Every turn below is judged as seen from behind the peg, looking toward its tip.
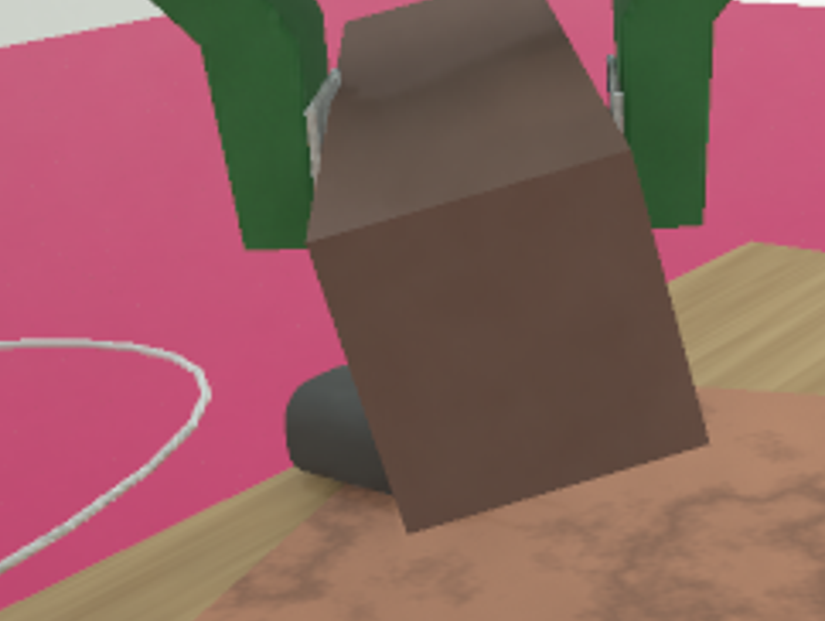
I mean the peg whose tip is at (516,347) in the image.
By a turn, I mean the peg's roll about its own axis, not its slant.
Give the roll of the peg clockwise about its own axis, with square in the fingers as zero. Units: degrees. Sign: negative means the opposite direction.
12

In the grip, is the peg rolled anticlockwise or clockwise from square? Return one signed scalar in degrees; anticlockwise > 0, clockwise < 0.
-12

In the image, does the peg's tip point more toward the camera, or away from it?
Toward
